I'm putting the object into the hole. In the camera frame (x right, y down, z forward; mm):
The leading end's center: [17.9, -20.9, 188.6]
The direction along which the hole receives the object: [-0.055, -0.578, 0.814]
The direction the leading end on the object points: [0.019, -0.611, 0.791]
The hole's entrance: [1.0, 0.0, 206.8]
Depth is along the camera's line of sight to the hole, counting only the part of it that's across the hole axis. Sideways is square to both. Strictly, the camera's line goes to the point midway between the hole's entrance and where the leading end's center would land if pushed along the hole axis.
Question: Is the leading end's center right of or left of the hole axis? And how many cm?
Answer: Right, 2.13 cm
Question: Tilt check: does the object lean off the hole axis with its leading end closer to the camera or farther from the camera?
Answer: Closer
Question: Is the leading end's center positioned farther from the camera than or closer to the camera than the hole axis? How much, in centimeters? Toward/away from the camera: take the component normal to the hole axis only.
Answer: Closer, 2.43 cm
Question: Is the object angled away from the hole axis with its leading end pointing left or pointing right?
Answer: Right
